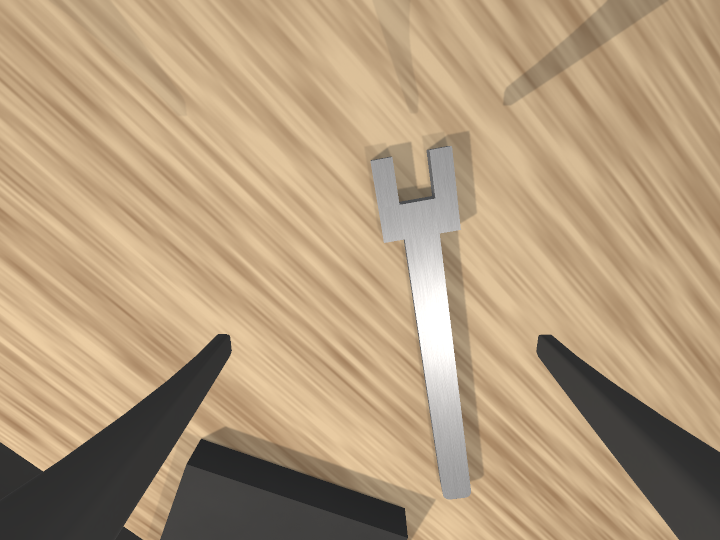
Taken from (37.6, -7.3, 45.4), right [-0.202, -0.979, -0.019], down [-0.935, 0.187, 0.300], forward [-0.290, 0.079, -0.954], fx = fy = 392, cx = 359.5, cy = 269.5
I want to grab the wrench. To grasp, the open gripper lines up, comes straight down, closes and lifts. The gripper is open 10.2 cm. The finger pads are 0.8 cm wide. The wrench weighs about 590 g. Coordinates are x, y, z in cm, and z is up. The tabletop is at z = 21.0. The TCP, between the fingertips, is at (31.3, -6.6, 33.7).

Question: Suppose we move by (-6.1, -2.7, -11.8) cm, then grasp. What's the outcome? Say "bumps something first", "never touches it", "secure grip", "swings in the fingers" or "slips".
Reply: secure grip
